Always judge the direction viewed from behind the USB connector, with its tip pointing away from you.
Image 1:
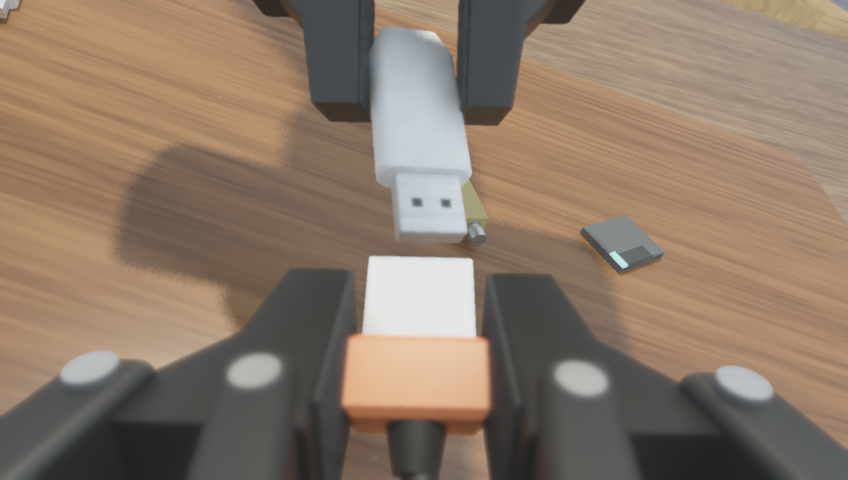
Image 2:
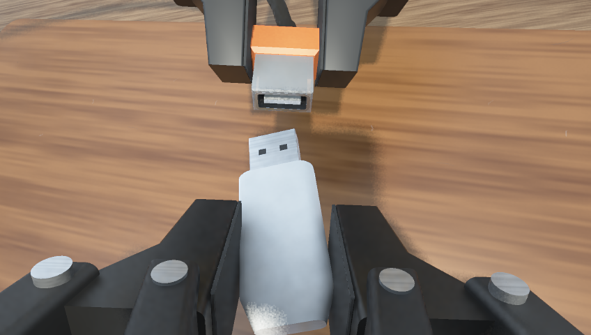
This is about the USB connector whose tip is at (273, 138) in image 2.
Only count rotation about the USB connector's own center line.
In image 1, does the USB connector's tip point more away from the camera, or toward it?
Toward
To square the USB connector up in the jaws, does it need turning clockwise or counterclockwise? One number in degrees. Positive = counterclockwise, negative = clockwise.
-14
